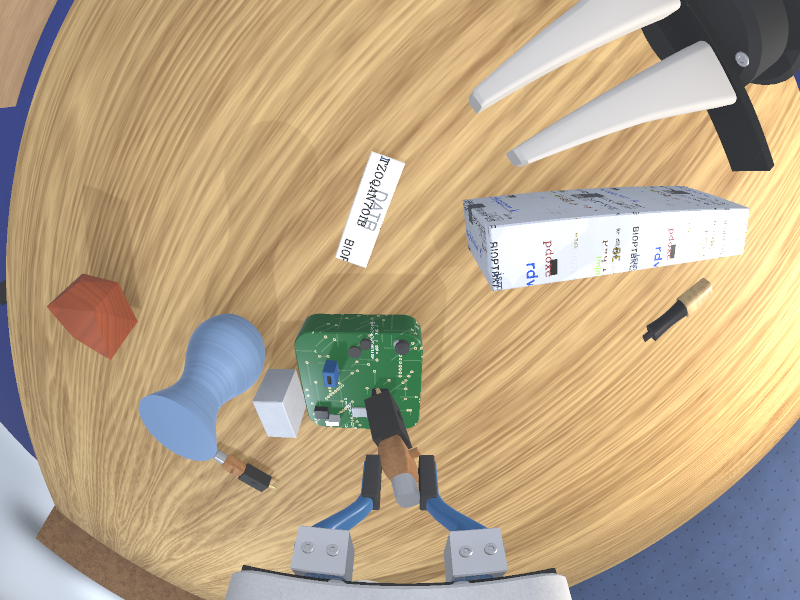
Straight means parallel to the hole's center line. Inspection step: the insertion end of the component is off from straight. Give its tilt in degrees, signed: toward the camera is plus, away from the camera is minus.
-3.0°

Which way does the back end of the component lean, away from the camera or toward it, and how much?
Toward the camera, 3.0 degrees.

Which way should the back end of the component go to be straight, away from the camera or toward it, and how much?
Away from the camera, 3.0 degrees.

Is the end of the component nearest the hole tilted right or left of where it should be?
left

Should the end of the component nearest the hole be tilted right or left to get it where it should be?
right

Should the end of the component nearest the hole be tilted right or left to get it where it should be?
right

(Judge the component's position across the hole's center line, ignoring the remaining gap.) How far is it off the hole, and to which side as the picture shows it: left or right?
27 mm to the right

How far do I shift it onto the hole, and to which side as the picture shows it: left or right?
27 mm to the left

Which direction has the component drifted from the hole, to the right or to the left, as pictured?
It has drifted to the right.
